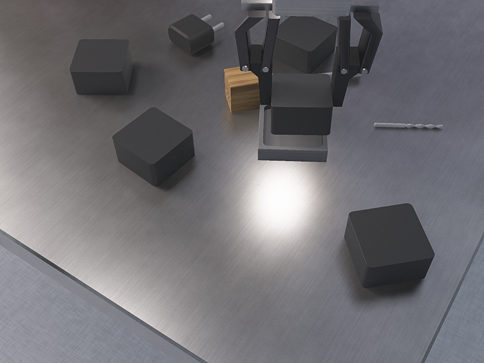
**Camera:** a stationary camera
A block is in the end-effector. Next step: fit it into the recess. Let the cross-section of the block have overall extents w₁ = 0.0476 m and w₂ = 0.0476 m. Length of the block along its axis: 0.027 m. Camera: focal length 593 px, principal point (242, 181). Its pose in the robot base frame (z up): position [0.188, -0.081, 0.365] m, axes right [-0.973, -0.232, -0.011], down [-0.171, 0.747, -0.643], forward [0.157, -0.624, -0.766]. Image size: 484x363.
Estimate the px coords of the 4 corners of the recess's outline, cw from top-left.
(264, 104), (320, 106), (323, 147), (262, 145)
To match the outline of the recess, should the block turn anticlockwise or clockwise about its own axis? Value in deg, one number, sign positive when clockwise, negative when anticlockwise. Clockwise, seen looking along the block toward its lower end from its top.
0
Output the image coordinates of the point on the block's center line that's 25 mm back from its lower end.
(301, 91)
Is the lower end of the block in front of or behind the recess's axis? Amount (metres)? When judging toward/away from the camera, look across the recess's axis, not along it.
in front, 0.0010 m
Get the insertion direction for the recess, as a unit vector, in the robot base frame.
[0.00, 0.00, -1.00]
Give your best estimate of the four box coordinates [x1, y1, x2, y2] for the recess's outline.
[262, 104, 323, 147]
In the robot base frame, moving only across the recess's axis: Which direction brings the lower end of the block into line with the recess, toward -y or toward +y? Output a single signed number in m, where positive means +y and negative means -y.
-0.0004
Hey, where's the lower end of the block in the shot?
(299, 117)
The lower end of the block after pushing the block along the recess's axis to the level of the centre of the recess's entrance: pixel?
(298, 126)
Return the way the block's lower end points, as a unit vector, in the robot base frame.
[-0.04, 0.12, -0.99]
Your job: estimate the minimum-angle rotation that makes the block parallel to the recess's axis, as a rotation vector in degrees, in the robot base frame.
[-7, -2, 0]
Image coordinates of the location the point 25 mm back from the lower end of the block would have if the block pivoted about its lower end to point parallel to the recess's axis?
(301, 94)
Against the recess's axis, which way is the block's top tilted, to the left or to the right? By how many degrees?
left, 1°
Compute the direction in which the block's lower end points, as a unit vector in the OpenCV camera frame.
[0.02, 0.74, 0.68]
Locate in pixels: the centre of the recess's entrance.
(292, 125)
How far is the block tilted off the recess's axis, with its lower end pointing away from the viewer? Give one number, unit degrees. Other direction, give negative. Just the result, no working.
-7
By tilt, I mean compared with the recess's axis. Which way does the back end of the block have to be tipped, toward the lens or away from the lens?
Toward the lens
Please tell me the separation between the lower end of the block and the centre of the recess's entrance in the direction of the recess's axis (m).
0.0108 m
